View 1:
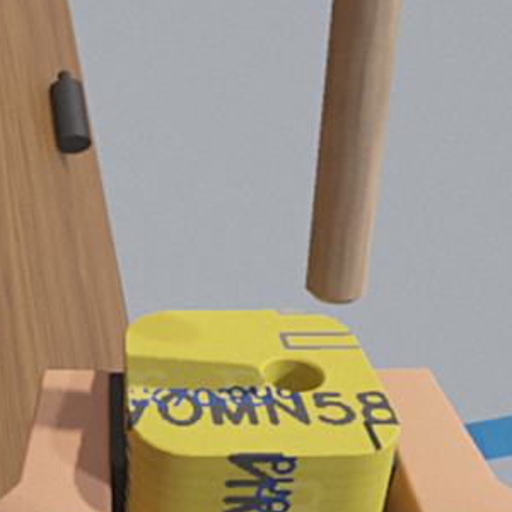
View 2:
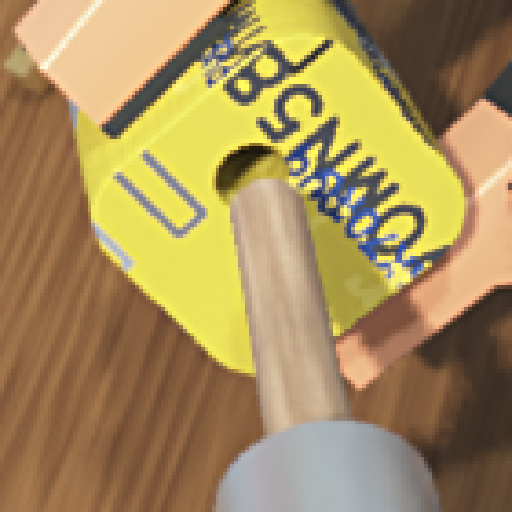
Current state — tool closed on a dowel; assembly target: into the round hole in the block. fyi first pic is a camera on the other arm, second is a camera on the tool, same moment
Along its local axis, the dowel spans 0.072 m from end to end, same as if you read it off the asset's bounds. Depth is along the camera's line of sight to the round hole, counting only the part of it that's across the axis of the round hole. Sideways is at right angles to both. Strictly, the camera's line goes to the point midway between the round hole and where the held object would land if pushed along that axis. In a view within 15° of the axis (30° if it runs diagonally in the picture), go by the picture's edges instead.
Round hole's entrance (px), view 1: (292, 373)
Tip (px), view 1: (333, 296)
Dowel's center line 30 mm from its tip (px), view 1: (362, 38)
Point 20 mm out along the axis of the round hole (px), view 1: (311, 232)
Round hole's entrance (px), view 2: (253, 180)
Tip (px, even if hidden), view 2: (266, 204)
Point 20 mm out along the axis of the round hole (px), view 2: (290, 276)
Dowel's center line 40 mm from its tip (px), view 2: (318, 477)
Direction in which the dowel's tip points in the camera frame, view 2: [-0.03, -0.62, 0.78]
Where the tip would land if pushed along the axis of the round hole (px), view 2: (244, 149)
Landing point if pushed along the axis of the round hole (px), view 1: (321, 379)

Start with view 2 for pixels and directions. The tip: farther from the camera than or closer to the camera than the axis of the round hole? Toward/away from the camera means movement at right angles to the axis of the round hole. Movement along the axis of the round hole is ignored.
Closer

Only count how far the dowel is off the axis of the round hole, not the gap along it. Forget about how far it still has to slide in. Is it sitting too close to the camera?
Yes

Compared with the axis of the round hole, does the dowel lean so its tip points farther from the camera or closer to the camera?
Closer

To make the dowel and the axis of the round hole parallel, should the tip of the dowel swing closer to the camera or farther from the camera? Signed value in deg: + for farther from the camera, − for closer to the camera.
2

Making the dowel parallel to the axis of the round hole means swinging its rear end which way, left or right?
Right

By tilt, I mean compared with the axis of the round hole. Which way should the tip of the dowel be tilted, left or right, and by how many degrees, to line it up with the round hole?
Left, 5 degrees
